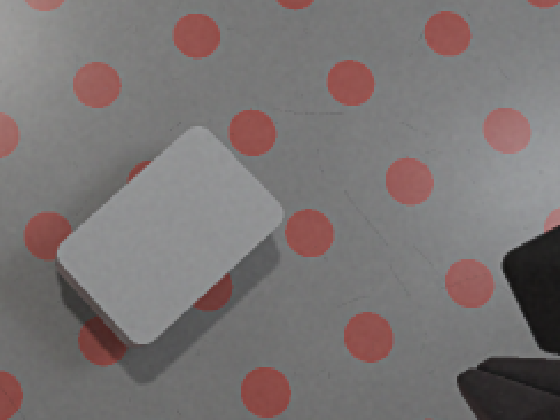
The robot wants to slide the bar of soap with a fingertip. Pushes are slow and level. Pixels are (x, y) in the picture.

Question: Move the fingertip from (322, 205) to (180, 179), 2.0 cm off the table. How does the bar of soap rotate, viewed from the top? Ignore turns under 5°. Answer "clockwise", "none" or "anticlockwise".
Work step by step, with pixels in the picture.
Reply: In the picture, it goes mostly left.
The center of mass is at (165, 238).
The push's line passes above the center of mass.
Pushing left, above the center of mass, turns it counterclockwise.
Answer: anticlockwise
